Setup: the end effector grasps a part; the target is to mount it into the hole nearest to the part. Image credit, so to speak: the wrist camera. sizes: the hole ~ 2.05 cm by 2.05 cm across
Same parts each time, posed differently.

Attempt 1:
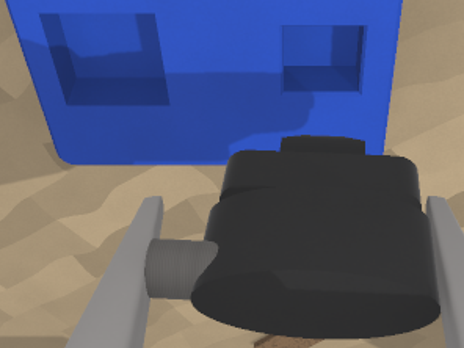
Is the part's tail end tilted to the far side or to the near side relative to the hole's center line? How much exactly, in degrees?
near side, 5 degrees
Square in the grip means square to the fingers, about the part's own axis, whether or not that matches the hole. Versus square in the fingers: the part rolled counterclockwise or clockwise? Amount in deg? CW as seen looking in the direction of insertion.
0 degrees
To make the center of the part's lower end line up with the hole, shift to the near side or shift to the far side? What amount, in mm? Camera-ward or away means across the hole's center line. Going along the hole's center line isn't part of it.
near side, 8.9 mm
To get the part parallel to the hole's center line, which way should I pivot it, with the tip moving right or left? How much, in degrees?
left, 3 degrees
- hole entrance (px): (322, 62)
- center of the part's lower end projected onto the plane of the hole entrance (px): (320, 89)
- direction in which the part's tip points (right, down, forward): [0.06, -0.68, 0.73]

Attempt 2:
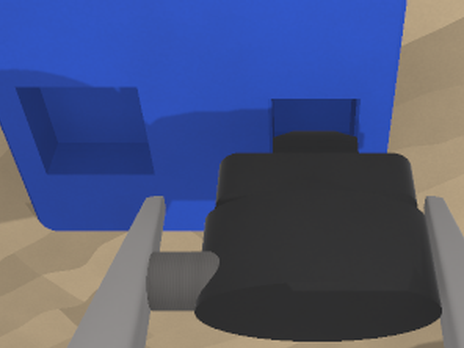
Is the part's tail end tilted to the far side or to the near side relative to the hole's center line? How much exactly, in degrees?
0 degrees
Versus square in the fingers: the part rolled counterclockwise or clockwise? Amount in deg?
0 degrees
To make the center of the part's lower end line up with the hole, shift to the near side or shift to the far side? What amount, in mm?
0.0 mm
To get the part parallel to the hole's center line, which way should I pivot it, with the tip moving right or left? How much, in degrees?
0 degrees
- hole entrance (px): (313, 133)
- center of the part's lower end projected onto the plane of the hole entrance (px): (313, 133)
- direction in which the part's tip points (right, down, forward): [0.00, -0.74, 0.68]

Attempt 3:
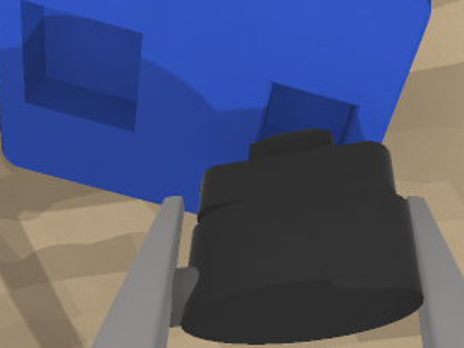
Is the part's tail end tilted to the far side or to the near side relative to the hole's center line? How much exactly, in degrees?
far side, 5 degrees
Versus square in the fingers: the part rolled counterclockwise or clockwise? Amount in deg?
counterclockwise, 12 degrees
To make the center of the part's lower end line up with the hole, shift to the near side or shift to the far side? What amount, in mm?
near side, 3.1 mm
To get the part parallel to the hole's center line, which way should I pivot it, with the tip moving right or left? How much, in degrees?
right, 9 degrees
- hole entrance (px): (304, 130)
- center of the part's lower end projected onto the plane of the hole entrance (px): (300, 140)
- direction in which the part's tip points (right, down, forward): [0.00, -0.74, 0.68]
